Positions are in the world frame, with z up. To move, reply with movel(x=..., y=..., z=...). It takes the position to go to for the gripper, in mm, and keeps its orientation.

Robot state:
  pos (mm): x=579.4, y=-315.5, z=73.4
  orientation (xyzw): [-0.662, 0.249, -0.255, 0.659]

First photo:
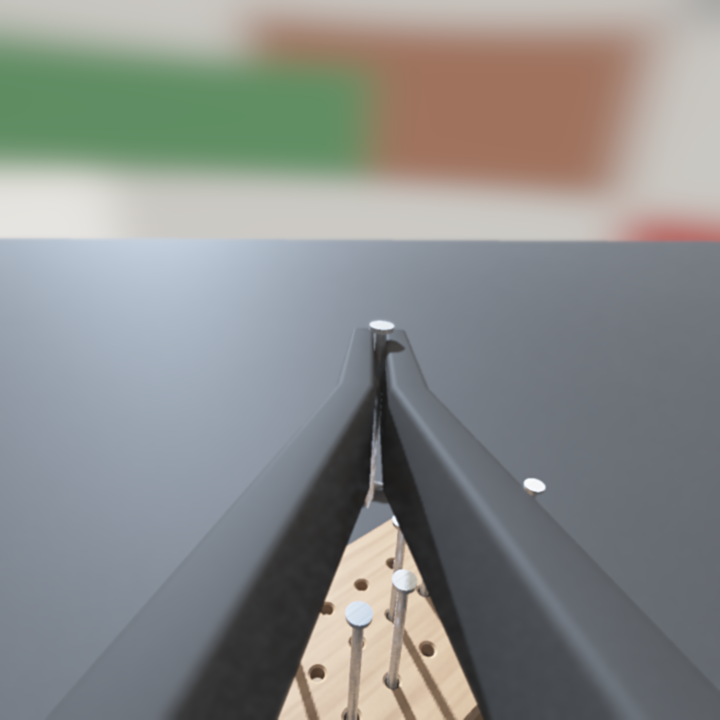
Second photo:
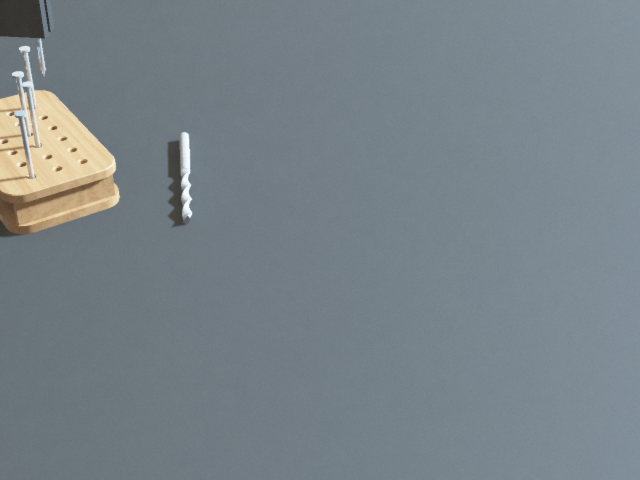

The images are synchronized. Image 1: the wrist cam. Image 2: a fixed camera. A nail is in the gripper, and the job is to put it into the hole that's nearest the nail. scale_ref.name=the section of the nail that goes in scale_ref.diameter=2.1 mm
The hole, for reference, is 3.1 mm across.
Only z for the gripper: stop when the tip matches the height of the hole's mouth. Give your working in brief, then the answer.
Now at x=579.4, y=-315.5, z=73.4
Move by x=0.0, y=0.0, z=-24.6
x: 579.4 + 0.0 = 579.4
y: -315.5 + 0.0 = -315.5
z: 73.4 - 24.6 = 48.8
Answer: movel(x=579.4, y=-315.5, z=48.8)

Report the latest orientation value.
[-0.662, 0.249, -0.255, 0.659]

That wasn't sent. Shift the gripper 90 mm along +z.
movel(x=579.4, y=-315.5, z=163.4)
